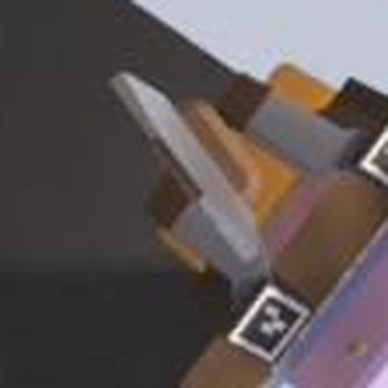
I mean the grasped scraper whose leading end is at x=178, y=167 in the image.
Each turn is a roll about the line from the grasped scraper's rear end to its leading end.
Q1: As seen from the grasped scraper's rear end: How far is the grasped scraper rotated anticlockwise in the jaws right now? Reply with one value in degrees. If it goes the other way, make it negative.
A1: 18
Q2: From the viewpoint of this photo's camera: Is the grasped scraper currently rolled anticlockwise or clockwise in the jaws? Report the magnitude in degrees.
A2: 18 deg clockwise
